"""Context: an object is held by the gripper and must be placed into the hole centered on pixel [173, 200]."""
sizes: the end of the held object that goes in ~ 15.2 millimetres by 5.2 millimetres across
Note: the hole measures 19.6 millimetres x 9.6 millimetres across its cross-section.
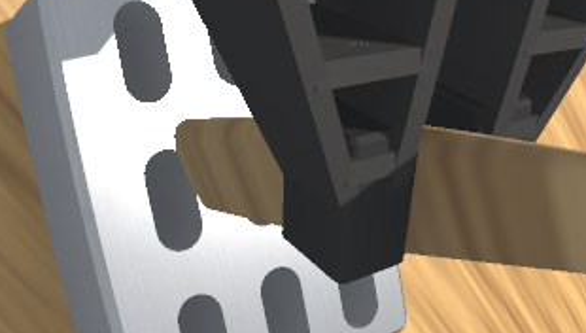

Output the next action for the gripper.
Swing the object's tail end 3° up in the image, pivoting on its leading end. Twist it 13° clockwise, as seen from its tail end. Move the object 6.5 mm down in the image and 5.4 mm farther from the camera. Then push it straight in.
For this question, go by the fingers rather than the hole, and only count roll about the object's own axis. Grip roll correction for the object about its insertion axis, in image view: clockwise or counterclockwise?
clockwise
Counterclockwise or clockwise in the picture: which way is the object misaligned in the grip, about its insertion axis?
counterclockwise
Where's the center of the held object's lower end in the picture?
[191, 163]
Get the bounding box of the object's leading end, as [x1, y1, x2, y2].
[175, 136, 207, 189]
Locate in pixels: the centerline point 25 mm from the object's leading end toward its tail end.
[269, 172]
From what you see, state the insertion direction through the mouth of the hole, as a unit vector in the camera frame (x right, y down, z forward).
[-0.53, -0.09, 0.84]
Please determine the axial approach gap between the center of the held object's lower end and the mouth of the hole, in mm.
20.8
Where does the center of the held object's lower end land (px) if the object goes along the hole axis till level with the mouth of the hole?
[148, 164]
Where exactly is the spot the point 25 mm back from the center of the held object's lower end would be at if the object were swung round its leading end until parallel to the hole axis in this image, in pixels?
[267, 161]
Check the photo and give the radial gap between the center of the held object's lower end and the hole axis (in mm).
8.5
